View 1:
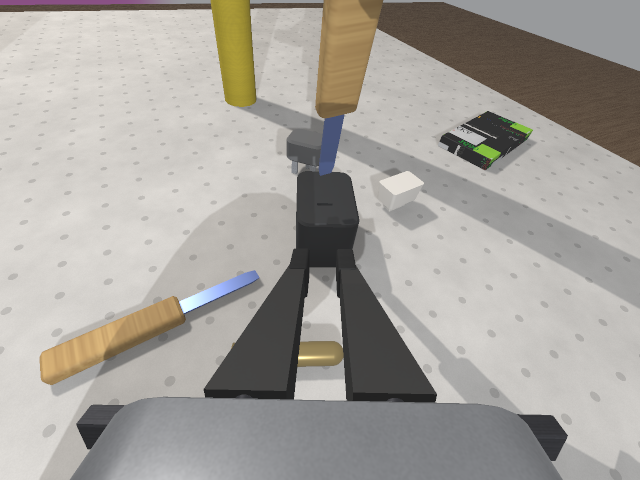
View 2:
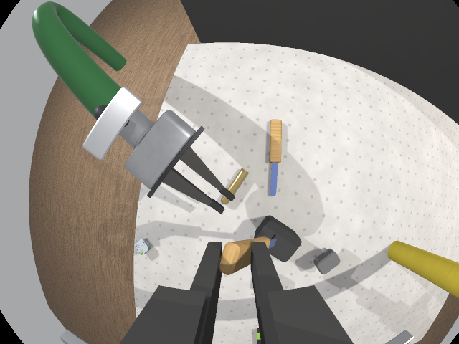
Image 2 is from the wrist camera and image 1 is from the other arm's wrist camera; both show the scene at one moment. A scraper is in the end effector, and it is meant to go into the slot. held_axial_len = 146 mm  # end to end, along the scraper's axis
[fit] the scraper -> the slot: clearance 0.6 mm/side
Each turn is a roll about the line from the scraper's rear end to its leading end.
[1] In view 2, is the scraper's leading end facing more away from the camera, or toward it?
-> Away

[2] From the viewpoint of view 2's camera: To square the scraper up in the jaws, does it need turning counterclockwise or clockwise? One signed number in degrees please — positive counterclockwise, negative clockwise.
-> 20
